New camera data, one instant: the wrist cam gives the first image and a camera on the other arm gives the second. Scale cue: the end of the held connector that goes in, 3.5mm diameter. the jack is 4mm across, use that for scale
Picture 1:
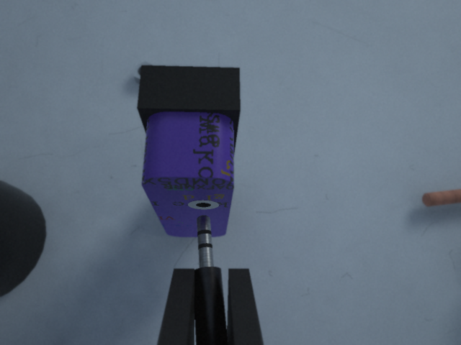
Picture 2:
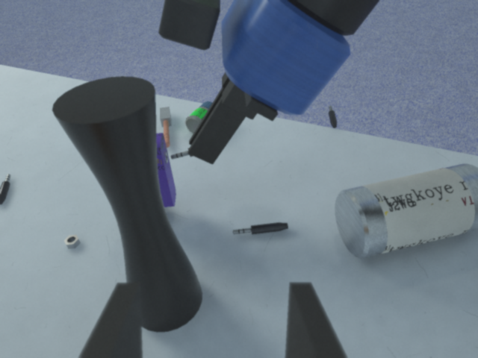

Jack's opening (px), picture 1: [203, 204]
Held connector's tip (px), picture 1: [203, 217]
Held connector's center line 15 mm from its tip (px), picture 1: [207, 275]
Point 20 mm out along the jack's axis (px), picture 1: [201, 284]
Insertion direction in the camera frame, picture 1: [-0.01, -0.93, 0.38]
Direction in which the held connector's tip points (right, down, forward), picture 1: [-0.10, -0.86, 0.51]
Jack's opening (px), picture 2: [166, 157]
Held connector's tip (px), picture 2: [171, 157]
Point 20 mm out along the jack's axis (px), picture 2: [193, 155]
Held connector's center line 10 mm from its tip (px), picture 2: [184, 153]
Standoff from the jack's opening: 3.3 mm
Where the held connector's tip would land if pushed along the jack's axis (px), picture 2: [166, 157]
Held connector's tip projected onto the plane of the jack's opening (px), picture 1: [203, 204]
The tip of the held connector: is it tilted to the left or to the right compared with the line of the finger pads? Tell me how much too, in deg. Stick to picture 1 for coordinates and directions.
5 deg left
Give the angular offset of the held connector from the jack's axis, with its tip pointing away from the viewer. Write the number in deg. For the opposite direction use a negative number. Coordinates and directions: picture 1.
+9
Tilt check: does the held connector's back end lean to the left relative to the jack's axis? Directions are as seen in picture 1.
No
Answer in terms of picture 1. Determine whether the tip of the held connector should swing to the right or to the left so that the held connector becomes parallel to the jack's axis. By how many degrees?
5 deg right
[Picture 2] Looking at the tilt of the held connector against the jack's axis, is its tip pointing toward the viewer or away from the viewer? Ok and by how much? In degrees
1 deg away
